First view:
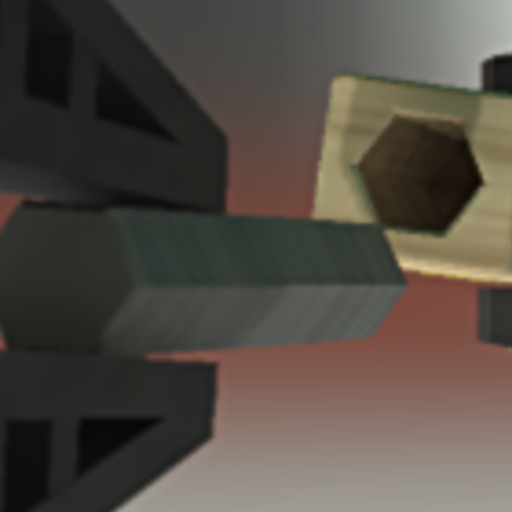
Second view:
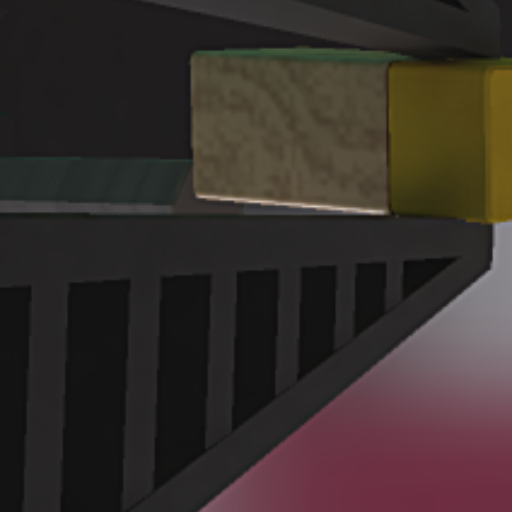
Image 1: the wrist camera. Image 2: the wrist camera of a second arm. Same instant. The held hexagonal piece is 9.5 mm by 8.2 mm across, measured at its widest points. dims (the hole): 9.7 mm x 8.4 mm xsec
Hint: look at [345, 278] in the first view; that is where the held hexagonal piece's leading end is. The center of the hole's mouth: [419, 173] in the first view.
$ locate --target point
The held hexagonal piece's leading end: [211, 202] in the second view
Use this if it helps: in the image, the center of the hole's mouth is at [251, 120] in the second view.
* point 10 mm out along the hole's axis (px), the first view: [385, 161]
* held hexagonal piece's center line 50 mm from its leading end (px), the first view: [72, 279]
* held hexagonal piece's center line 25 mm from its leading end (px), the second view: [31, 197]
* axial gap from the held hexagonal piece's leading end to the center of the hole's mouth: 8 mm
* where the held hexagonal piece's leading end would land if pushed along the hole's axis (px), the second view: [272, 207]
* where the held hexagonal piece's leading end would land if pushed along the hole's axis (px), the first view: [372, 283]
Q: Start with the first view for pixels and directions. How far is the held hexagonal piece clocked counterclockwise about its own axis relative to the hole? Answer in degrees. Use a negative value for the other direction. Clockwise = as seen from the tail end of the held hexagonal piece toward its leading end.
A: 2
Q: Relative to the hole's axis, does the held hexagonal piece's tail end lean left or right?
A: left
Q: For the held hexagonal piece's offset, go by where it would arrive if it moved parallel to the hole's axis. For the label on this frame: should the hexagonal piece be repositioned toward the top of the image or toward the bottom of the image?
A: Top
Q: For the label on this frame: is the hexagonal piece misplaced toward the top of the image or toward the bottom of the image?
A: Bottom
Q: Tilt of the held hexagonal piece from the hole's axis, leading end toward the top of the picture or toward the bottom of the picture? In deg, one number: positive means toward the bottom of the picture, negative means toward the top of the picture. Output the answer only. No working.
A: -3
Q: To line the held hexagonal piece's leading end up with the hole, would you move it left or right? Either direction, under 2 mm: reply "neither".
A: right
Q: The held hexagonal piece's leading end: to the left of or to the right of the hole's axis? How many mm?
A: left, 3 mm
